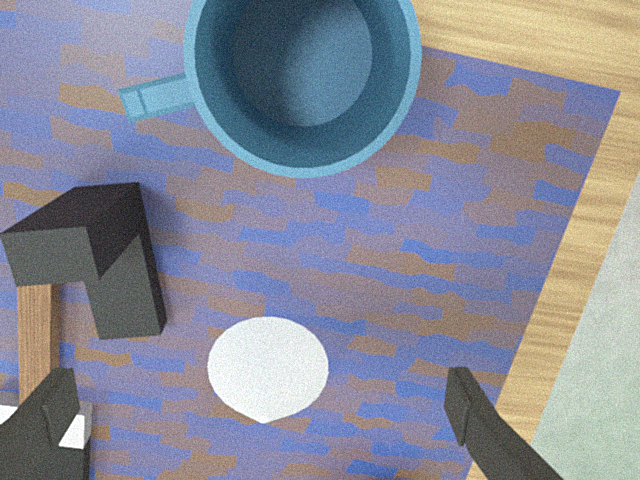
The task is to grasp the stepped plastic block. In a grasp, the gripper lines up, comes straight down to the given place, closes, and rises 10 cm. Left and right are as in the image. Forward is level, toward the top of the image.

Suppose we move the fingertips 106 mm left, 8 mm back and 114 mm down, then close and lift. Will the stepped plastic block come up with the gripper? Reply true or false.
false
